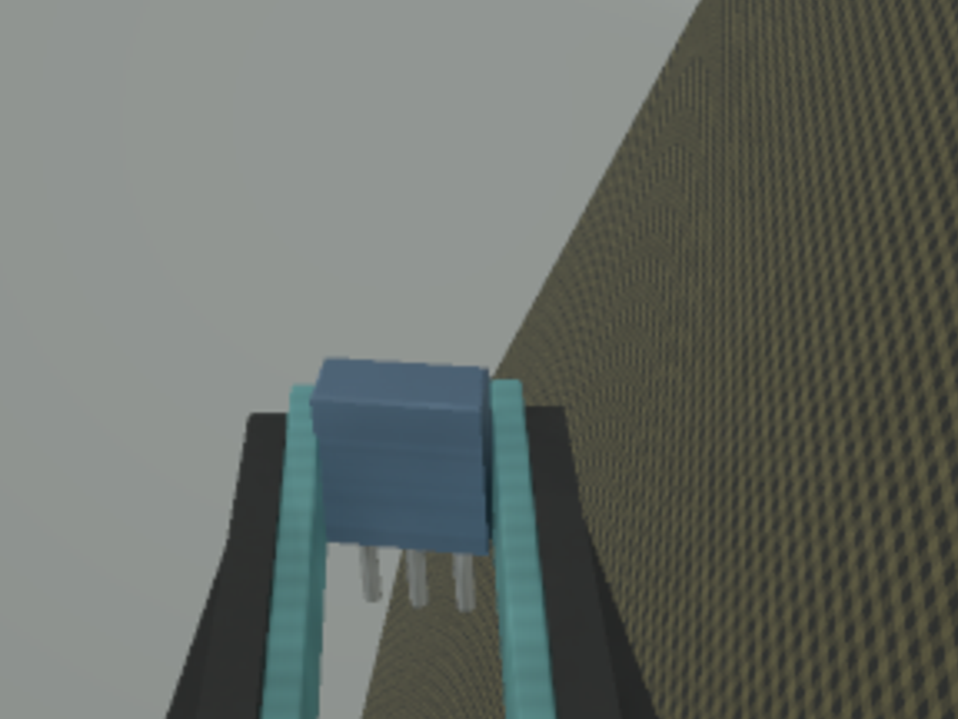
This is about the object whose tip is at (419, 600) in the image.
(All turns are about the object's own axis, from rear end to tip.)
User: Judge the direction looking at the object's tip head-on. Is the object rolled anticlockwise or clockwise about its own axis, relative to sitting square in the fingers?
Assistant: anticlockwise
